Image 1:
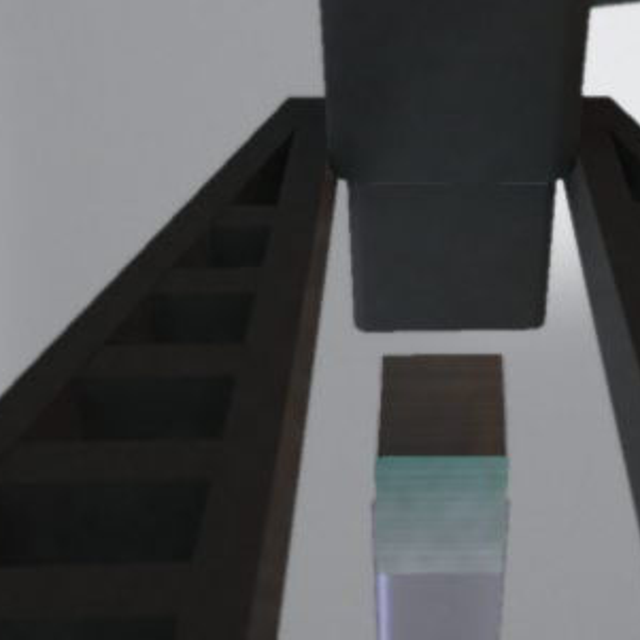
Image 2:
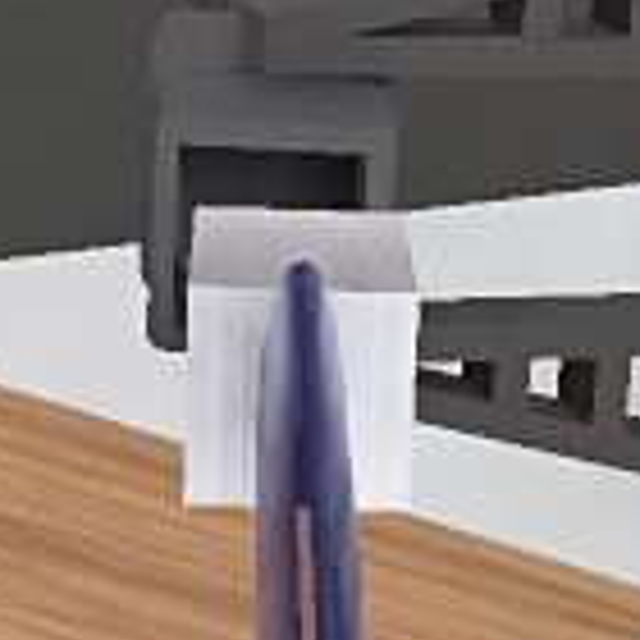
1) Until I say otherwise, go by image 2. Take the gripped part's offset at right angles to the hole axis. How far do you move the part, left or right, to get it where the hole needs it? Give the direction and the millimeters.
1.9 mm left

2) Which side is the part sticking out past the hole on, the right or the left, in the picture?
right
